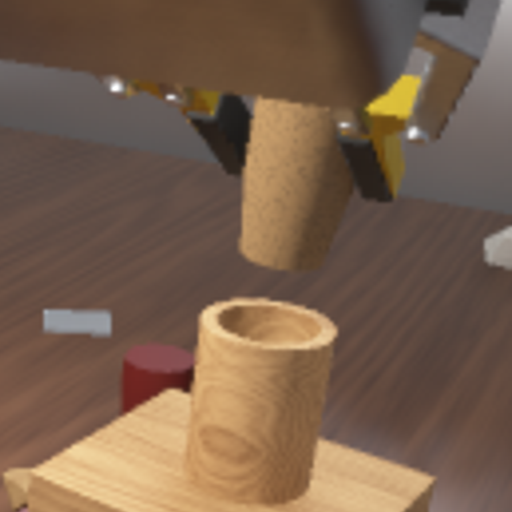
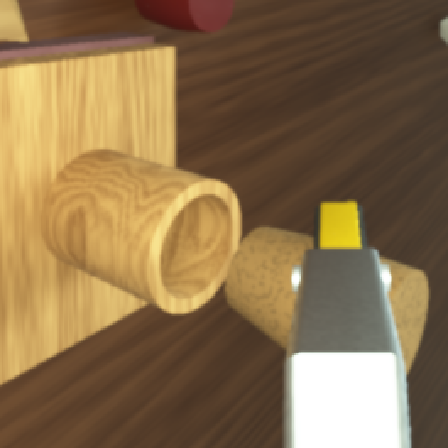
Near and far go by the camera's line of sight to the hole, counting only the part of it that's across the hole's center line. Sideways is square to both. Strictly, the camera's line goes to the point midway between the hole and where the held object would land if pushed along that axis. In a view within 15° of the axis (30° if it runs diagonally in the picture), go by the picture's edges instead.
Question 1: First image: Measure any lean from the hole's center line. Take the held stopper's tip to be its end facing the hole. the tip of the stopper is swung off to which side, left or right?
left
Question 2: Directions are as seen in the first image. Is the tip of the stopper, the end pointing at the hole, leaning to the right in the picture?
No
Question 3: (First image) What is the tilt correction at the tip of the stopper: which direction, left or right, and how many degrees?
Right, 4°
